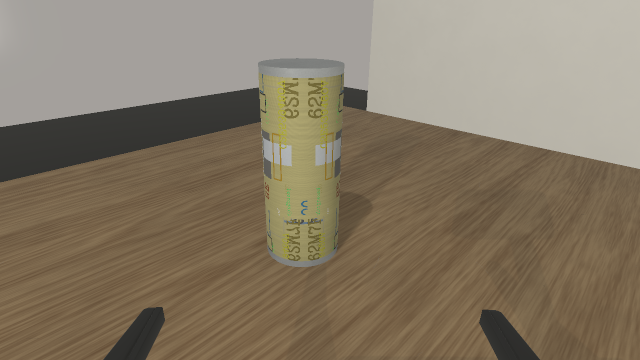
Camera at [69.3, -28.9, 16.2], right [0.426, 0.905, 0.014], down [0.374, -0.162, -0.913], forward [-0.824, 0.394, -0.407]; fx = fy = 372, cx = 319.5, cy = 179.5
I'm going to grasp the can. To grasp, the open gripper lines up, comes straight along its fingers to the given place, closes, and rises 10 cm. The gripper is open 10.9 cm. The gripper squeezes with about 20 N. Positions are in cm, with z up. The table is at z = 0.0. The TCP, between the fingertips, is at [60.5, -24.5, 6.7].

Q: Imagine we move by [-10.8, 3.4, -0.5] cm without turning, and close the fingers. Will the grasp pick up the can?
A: No
